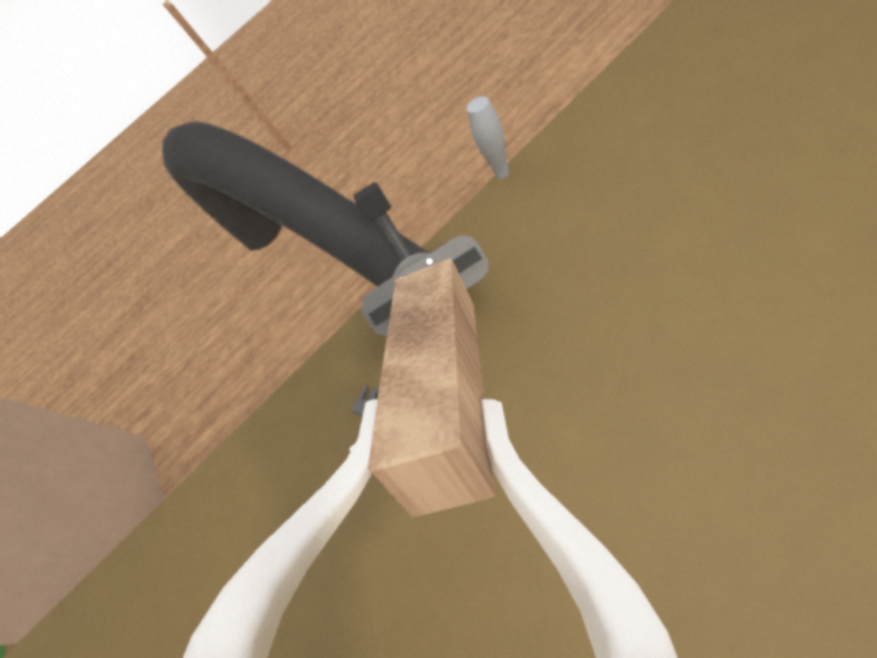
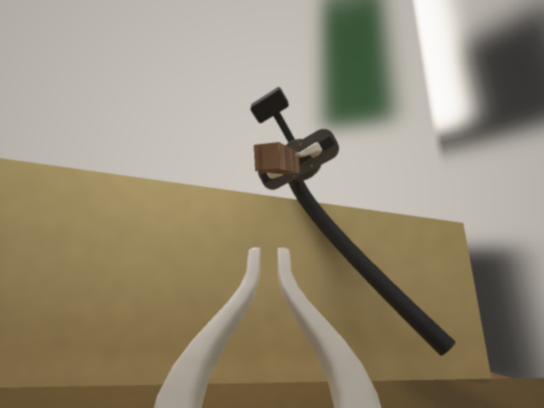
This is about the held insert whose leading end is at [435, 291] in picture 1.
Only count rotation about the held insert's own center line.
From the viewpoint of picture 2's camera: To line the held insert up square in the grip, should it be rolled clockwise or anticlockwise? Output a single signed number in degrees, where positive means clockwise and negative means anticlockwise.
-24

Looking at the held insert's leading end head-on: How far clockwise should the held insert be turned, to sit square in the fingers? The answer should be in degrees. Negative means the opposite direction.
-24

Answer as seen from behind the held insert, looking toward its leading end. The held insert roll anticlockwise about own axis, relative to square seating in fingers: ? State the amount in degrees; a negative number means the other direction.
+24

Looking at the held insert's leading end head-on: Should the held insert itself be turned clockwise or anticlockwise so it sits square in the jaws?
Anticlockwise
